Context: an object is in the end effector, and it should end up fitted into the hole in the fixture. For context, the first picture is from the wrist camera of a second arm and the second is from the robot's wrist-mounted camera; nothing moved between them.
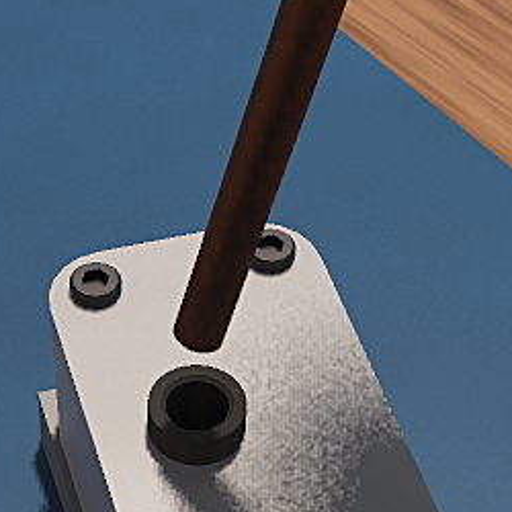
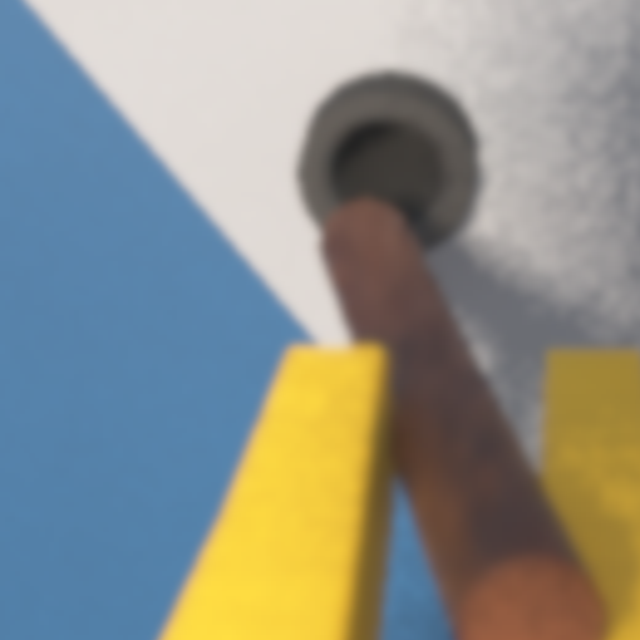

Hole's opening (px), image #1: (197, 402)
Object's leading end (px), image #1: (197, 337)
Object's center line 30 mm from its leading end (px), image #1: (287, 76)
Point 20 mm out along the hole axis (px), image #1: (202, 265)
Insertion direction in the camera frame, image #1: [-0.04, 0.57, 0.82]
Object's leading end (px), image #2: (365, 245)
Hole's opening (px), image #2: (385, 177)
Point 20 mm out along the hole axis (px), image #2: (350, 312)
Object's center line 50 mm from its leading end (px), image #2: (462, 468)
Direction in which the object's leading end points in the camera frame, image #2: [-0.17, -0.20, 0.97]
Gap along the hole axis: 10.1 mm
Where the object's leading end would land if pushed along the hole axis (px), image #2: (382, 180)
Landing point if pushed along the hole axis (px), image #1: (194, 403)

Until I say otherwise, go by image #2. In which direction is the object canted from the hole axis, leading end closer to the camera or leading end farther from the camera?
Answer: Farther

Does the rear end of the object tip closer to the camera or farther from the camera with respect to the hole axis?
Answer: Closer

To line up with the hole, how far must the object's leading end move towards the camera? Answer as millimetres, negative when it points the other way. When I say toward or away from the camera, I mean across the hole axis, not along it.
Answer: 0.2

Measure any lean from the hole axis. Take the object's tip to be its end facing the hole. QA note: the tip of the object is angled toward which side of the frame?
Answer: Left

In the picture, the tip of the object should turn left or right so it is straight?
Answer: right
